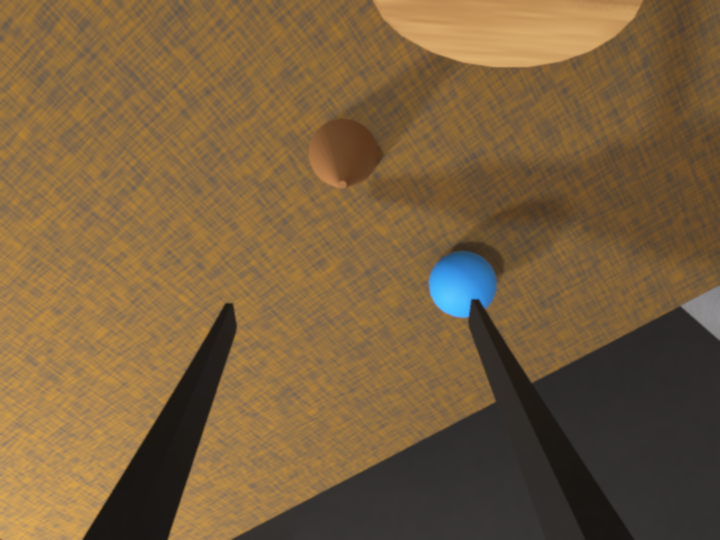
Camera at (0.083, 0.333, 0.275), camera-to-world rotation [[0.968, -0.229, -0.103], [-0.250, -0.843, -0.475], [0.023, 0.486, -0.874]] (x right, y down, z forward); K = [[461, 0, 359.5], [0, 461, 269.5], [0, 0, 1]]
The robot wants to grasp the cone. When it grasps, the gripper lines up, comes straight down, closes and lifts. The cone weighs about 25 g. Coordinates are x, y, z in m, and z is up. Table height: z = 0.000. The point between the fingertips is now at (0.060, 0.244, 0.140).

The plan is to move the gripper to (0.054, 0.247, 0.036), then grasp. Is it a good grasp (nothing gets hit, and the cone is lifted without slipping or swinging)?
No.

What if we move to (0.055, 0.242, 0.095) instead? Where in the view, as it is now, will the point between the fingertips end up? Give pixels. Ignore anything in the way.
(342, 260)

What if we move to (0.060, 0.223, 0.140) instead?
(367, 357)
